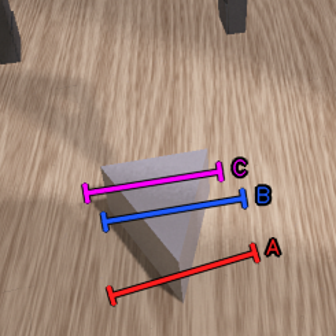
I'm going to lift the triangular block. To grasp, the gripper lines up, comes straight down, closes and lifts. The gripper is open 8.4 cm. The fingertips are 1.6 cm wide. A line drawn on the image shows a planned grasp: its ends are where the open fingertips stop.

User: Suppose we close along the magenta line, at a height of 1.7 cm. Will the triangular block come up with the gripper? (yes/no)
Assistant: yes
